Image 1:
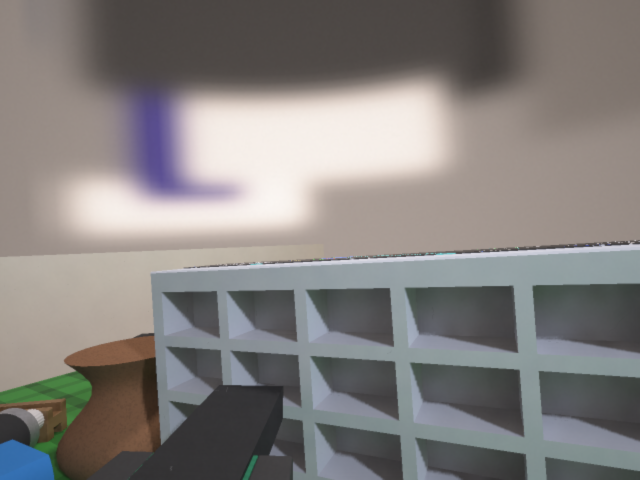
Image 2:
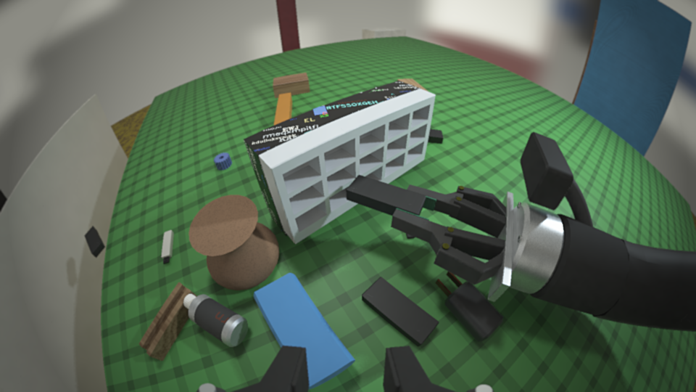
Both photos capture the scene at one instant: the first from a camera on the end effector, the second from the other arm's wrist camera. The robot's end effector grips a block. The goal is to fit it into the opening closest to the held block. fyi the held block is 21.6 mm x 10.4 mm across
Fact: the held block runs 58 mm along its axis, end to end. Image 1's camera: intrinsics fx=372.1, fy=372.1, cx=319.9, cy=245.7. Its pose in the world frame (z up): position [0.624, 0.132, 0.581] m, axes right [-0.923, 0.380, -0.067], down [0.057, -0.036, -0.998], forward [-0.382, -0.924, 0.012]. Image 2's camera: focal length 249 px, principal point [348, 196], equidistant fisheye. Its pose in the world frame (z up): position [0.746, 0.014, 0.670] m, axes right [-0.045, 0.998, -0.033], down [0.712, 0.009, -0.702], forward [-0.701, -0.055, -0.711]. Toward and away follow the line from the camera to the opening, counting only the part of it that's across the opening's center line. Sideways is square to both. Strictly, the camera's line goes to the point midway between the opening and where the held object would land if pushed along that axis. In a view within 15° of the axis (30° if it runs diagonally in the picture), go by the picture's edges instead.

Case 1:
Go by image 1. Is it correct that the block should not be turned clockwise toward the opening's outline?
Yes
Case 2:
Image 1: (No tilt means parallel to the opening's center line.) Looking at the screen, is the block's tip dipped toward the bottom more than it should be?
No
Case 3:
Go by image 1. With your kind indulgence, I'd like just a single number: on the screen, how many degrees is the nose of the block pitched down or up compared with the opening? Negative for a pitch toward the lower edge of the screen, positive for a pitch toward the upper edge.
+10°
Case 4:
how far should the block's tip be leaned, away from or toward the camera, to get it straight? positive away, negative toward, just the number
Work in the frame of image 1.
-19°
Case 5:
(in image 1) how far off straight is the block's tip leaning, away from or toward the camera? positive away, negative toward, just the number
+19°
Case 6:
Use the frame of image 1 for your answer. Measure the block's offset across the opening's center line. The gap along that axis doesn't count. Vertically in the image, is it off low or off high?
Low
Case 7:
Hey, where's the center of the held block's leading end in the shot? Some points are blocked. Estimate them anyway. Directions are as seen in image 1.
[251, 400]
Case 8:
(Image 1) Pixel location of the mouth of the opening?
[264, 377]
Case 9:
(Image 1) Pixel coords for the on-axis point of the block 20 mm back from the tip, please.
[234, 427]
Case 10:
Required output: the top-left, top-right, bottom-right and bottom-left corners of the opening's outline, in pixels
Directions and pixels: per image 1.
[230, 350], [298, 355], [301, 407], [233, 398]
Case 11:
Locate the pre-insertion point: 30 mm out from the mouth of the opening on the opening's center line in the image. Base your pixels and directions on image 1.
[206, 412]
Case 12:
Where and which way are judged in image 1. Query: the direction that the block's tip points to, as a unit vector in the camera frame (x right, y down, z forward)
[0.06, 0.03, 1.00]
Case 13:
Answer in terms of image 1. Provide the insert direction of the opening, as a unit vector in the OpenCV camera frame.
[0.42, -0.02, 0.91]
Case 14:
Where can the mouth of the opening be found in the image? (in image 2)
[342, 177]
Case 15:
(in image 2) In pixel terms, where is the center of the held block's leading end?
[352, 186]
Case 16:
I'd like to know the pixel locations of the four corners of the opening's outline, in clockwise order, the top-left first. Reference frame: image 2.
[326, 177], [355, 161], [355, 177], [328, 194]
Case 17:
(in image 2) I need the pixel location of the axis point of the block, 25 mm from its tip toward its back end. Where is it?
[380, 196]
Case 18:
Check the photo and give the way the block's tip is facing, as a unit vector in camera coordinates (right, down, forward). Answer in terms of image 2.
[-0.88, -0.31, 0.37]
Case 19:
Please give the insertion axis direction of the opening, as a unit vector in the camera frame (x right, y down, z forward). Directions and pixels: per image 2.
[-0.64, -0.53, 0.55]
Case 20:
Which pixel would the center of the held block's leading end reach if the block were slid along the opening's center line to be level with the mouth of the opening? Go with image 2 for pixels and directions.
[343, 180]
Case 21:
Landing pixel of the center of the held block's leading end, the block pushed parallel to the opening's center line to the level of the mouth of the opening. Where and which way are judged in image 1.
[268, 388]
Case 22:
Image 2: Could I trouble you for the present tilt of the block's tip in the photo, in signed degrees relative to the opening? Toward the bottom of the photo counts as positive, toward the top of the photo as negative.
+18°
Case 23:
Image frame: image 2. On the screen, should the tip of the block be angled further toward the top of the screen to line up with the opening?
Yes
